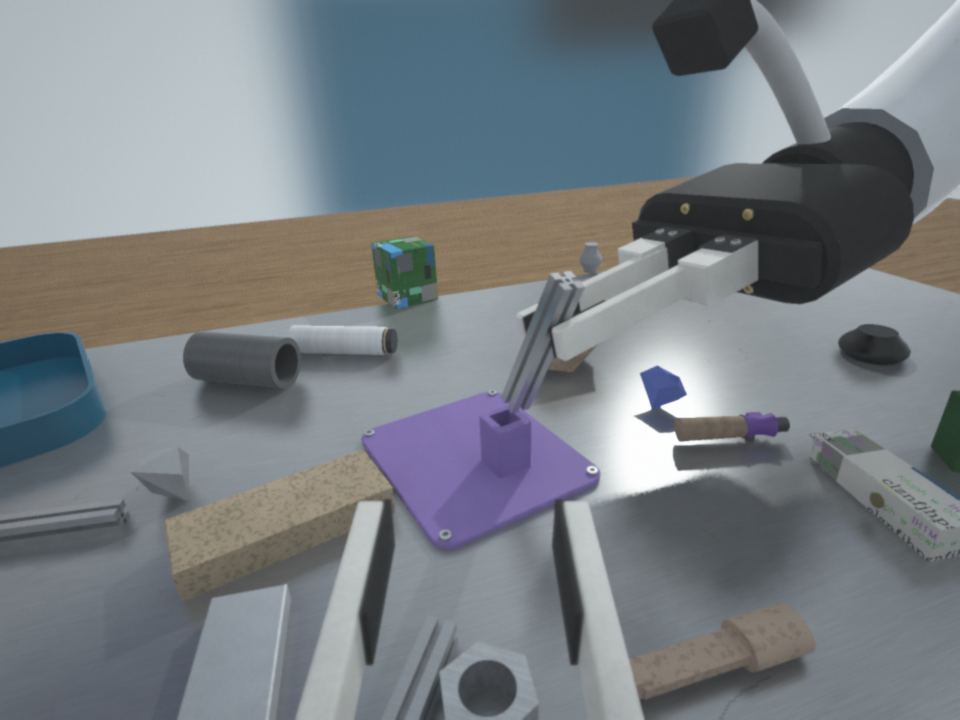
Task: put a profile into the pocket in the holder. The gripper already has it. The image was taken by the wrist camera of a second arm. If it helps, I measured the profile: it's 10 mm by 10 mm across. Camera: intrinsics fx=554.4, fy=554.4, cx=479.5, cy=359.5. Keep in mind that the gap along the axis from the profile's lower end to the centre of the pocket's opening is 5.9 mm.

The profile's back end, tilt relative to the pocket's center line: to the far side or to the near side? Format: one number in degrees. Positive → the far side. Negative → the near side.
-17

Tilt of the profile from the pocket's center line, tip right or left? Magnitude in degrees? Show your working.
Tip at (514, 403)
50 mm back along its center line: (550, 321)
If it were straight, that would be at (513, 300)
The difference has a component of 35.2 px right
At about 2.44 px/mm, that's 35.2 / 2.44 = 14.4 mm
Its back end leans asin(14.4 / 50) = 17° that way, so its tip points left
=> 17 deg left

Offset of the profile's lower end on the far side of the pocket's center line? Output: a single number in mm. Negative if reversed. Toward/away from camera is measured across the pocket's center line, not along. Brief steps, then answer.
Tip at (514, 403), pocket at (505, 417)
Gap along the axis ≈ 5.9 mm
Pushed straight in, it lands at (515, 414)
Its miss has a component of 3.3 px to the far side
Scale that way ≈ 1.15 px/mm
Offset = 3.3 / 1.15 = 2.9 mm
=> +2.9

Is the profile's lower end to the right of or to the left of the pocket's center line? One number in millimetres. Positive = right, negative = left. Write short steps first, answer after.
Tip at (514, 403), pocket at (505, 417)
Gap along the axis ≈ 5.9 mm
Pushed straight in, it lands at (515, 414)
Its miss has a component of 9.9 px right
Scale that way ≈ 2.16 px/mm
Offset = 9.9 / 2.16 = 4.6 mm
=> +4.6

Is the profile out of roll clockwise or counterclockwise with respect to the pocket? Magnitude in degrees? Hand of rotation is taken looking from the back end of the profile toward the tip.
0 deg

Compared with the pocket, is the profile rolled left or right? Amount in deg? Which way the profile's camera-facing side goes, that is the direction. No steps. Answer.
0 deg
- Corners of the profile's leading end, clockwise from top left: (500, 397), (518, 393), (529, 409), (511, 413)
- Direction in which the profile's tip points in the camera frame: [-0.24, 0.71, 0.66]
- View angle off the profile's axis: 46 deg
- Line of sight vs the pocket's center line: 58 deg
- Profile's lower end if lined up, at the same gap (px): (504, 406)
